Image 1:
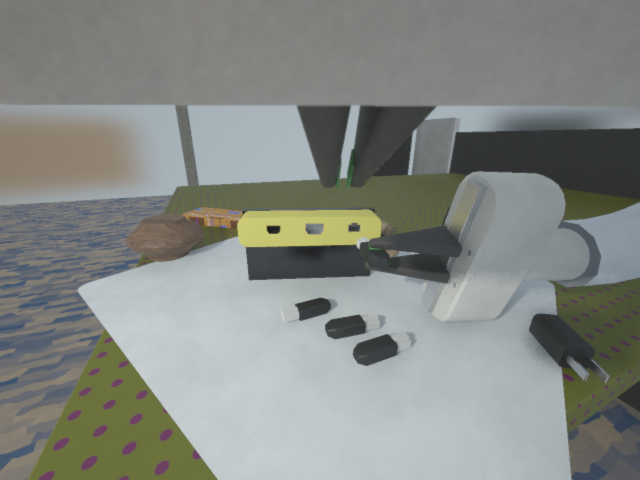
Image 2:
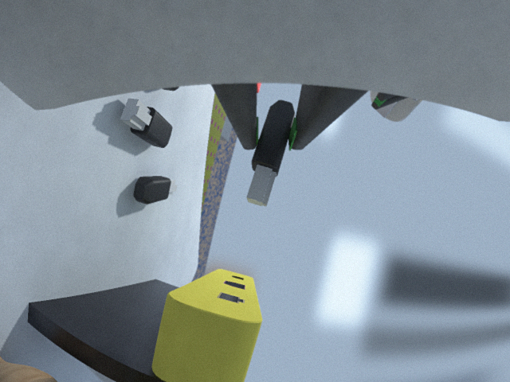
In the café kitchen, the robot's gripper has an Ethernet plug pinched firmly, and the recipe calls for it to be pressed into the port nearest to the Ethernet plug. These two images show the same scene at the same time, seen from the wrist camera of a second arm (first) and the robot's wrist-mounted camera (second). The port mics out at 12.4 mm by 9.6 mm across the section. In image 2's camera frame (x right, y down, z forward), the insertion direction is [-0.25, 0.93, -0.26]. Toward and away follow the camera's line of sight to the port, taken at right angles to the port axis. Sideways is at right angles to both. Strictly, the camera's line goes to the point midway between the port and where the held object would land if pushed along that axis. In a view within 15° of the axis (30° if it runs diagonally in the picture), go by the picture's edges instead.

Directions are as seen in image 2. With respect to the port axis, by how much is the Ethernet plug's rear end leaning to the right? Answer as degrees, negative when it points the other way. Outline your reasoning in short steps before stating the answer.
Leading end at [254, 202]
30 mm back along its center line: [274, 140]
If it were straight, that would be at [270, 141]
The difference has a component of 2.8 px to the right
At about 2.16 px/mm, that's 2.8 / 2.16 = 1.3 mm
Its rear end leans asin(1.3 / 30) = 2° that way, so its leading end points to the left
So: 2
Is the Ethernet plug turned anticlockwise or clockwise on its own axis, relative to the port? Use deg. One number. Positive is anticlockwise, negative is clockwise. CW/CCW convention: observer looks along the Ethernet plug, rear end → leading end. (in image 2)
-2
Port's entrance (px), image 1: [354, 228]
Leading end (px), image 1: [362, 242]
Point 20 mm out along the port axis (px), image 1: [357, 234]
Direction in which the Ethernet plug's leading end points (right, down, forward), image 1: [-0.17, -0.29, 0.94]
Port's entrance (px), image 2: [229, 297]
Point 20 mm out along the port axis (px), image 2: [241, 251]
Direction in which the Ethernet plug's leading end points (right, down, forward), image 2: [-0.29, 0.94, -0.19]
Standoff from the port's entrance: 41.8 mm
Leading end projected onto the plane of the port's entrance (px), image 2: [228, 297]
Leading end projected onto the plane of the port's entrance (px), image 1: [354, 228]
